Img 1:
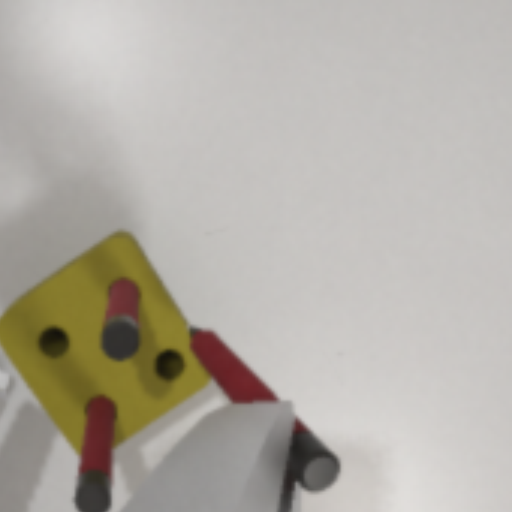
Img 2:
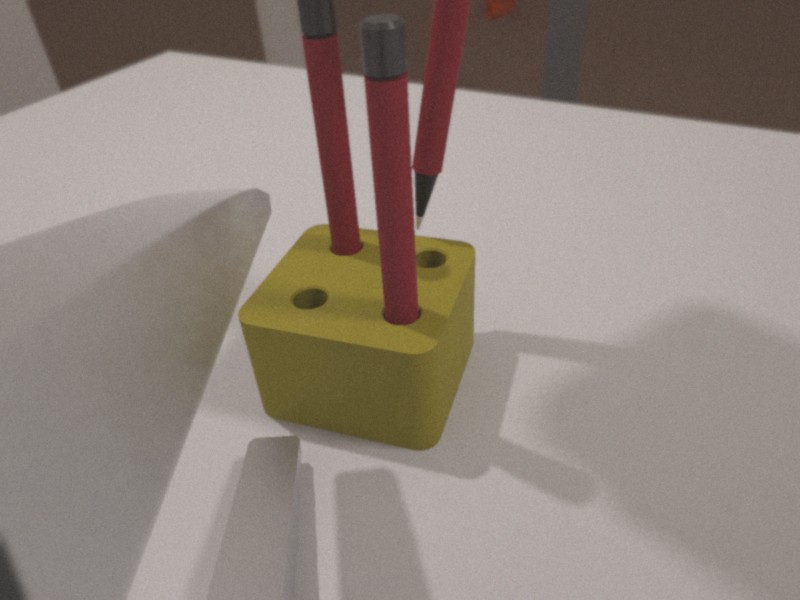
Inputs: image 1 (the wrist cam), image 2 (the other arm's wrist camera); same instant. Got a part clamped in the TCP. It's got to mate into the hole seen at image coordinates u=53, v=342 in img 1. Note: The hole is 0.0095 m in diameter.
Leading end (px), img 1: [189, 326]
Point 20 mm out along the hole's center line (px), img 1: [46, 357]
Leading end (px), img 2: [417, 229]
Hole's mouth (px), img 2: [310, 297]
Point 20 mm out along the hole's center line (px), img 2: [298, 233]
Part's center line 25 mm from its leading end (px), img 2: [429, 151]
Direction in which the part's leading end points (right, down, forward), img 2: [-0.12, 0.81, 0.58]
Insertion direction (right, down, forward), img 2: [0.05, 0.79, 0.61]
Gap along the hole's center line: 1.5 mm
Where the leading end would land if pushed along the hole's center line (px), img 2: [417, 233]
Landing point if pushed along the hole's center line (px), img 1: [188, 325]
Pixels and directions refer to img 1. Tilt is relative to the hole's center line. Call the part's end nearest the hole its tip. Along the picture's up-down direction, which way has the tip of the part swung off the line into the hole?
Upward
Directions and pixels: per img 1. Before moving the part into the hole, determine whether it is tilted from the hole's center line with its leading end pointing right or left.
Left
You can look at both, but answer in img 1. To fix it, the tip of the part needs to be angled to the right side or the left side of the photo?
It needs to be angled to the right side.
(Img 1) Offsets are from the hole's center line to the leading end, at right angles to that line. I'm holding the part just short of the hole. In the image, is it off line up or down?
up
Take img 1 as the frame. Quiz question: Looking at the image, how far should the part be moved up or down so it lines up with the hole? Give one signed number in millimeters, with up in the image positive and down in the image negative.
-1.2 mm
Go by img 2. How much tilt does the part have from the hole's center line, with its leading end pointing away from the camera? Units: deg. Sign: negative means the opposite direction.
-1
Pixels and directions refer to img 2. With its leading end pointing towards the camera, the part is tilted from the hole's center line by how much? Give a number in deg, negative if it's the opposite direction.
1
